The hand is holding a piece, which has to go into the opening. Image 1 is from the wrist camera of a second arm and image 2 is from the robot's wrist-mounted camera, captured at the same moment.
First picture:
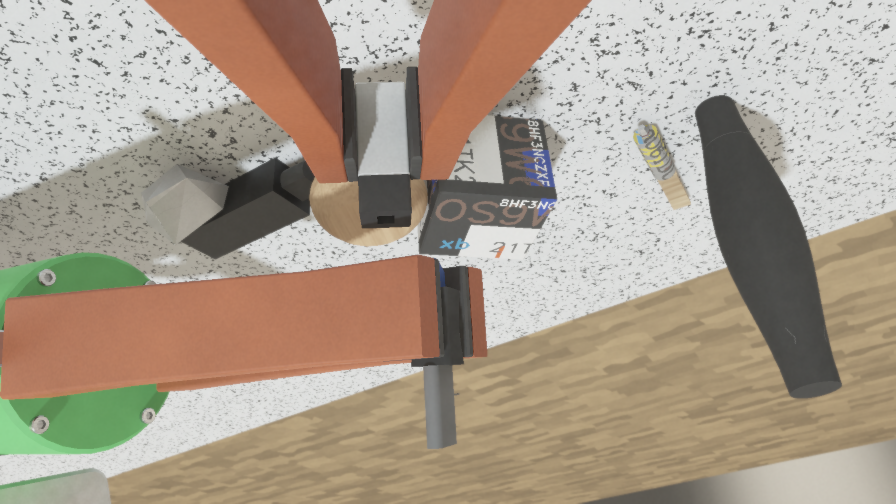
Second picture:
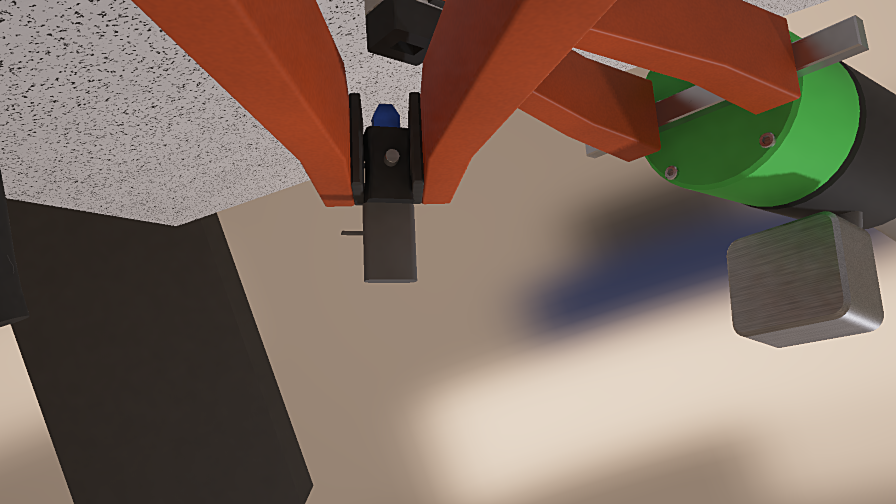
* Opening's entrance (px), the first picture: [385, 219]
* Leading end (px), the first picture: [432, 258]
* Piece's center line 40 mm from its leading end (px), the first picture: [442, 445]
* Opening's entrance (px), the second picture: [407, 48]
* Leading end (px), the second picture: [385, 105]
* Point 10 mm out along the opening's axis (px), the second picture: [410, 91]
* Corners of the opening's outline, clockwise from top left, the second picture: [389, 48], [400, 40], [424, 48], [413, 55]
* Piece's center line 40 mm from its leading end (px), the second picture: [390, 280]
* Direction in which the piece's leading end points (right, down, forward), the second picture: [-0.05, -0.97, 0.23]
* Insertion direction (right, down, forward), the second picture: [-0.08, -0.98, 0.21]
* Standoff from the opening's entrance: 9.3 mm
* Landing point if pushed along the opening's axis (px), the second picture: [382, 67]
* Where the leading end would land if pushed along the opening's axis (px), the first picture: [429, 218]
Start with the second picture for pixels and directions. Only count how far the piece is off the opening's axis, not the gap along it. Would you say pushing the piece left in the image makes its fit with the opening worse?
Yes
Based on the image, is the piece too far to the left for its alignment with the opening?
Yes
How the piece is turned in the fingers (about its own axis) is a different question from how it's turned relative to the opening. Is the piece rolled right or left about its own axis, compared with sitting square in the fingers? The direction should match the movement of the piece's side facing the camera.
Right
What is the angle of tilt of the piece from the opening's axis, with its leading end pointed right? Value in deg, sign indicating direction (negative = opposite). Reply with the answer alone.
1.8
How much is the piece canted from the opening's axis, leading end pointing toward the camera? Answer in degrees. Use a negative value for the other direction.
-1.3
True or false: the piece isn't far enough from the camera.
False
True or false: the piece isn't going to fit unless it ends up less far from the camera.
True
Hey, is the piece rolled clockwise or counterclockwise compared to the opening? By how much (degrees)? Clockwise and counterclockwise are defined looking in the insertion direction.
Counterclockwise, 23.8°
